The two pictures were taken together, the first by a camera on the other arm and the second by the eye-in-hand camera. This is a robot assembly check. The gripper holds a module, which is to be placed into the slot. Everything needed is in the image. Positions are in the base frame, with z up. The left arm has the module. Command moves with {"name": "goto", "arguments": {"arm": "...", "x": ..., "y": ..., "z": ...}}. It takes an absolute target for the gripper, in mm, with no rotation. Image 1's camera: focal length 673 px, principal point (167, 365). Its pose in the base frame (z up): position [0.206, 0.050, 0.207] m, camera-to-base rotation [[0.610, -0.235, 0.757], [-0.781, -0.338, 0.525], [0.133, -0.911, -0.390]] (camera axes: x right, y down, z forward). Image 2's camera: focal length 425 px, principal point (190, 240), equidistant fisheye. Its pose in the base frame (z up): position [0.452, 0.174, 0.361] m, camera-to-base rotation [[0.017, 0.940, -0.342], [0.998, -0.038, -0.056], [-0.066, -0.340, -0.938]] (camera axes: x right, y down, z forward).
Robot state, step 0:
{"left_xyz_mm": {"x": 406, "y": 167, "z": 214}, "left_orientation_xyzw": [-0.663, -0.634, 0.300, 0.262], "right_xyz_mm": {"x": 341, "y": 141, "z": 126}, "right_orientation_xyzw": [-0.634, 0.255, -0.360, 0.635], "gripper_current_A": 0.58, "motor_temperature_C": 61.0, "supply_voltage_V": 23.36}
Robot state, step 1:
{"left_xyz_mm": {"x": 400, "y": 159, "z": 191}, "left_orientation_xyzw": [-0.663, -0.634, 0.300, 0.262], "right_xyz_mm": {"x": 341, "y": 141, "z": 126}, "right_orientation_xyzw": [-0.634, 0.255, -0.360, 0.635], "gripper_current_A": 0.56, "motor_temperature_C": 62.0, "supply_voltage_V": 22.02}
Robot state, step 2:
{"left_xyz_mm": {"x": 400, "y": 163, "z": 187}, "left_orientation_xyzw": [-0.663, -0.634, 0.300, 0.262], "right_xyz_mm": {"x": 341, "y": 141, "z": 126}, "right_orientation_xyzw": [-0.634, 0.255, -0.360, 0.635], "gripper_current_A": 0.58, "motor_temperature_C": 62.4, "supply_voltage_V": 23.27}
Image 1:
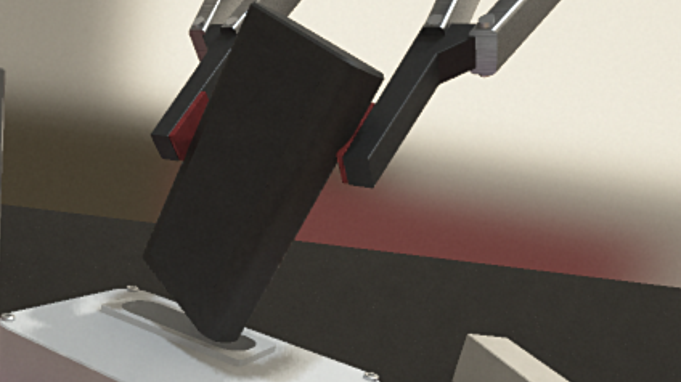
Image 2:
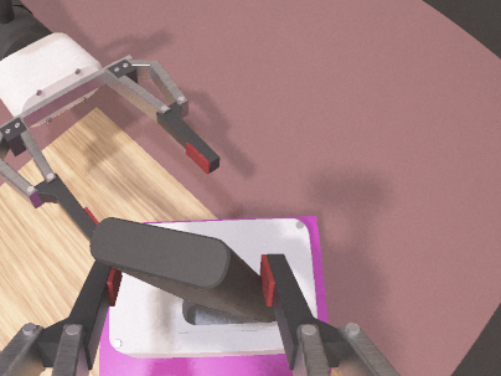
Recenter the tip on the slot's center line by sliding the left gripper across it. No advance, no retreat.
{"name": "goto", "arguments": {"arm": "left", "x": 403, "y": 164, "z": 187}}
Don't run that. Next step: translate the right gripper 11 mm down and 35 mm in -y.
{"name": "goto", "arguments": {"arm": "right", "x": 341, "y": 106, "z": 115}}
